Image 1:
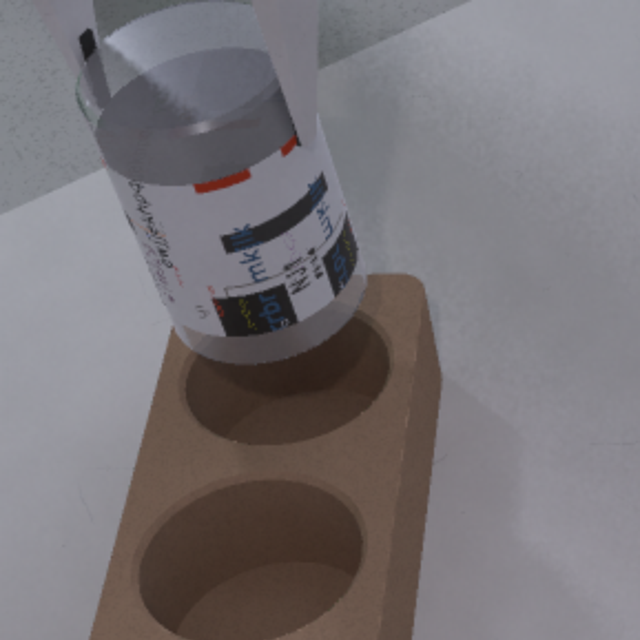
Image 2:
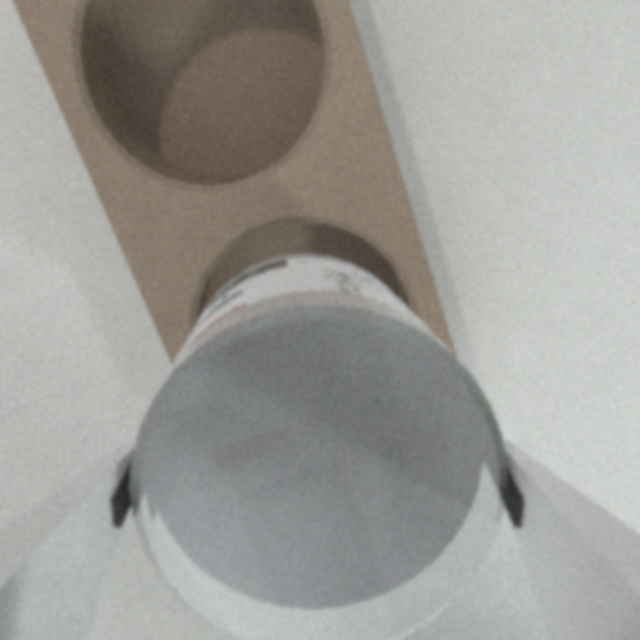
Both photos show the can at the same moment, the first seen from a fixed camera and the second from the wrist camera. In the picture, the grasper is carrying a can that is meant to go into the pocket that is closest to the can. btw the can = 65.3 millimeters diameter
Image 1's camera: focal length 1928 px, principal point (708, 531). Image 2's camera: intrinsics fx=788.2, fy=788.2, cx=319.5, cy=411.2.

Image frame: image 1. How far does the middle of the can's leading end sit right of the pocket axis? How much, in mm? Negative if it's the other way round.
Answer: 1.3

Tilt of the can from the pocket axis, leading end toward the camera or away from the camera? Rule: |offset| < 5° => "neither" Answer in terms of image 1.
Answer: neither

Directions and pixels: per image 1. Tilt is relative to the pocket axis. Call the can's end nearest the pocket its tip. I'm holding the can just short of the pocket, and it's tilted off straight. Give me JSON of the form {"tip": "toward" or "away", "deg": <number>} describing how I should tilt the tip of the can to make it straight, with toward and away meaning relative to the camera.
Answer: {"tip": "toward", "deg": 2}

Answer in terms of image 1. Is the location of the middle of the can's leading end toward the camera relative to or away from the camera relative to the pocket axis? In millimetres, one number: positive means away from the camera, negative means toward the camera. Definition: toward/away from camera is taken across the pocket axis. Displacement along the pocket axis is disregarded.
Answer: 2.2

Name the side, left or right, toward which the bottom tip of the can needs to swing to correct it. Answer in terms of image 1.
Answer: left

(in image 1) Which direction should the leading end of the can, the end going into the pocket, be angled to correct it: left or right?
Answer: left
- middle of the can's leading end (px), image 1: (270, 297)
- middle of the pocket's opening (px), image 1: (286, 369)
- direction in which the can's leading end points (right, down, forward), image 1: [0.10, 0.64, 0.77]
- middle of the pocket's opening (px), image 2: (304, 333)
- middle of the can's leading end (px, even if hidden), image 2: (305, 369)
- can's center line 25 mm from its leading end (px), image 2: (308, 391)
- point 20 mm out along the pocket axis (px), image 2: (304, 351)
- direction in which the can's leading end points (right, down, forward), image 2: [-0.05, -0.28, 0.96]
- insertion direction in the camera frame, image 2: [-0.01, -0.35, 0.94]
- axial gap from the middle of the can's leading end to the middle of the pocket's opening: 29.9 mm
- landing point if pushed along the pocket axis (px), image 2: (305, 341)
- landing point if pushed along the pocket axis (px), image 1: (289, 364)

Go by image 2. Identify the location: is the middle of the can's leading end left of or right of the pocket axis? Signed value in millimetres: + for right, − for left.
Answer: 0.3

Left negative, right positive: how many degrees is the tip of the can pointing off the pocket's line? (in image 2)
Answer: -2°
